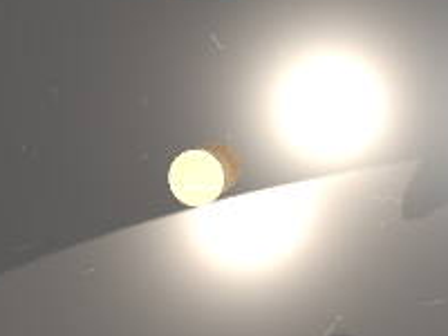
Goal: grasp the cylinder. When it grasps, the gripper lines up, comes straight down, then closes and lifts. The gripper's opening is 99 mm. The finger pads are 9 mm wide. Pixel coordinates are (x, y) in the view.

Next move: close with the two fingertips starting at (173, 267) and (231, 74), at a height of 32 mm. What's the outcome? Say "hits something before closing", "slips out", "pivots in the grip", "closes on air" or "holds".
holds
